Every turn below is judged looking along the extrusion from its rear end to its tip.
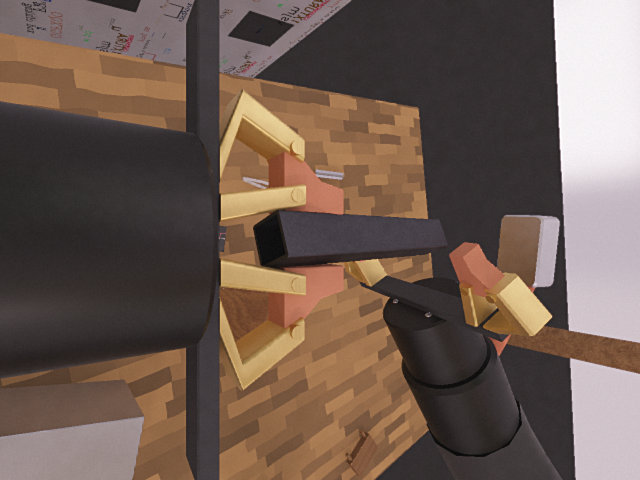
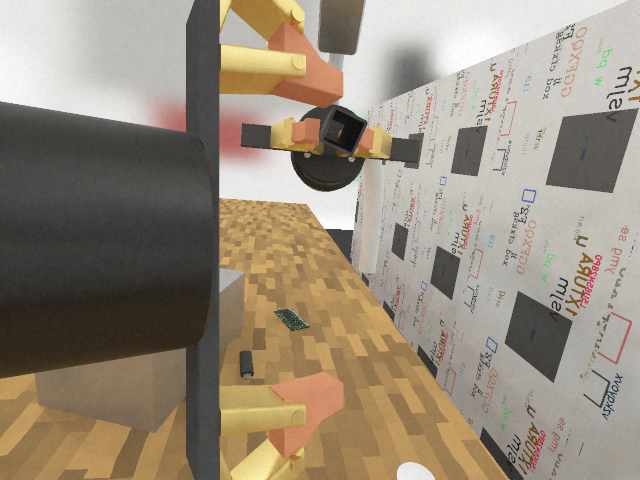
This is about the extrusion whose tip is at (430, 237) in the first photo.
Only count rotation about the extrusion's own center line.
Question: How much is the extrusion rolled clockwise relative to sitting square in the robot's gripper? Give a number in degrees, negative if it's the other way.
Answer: -19
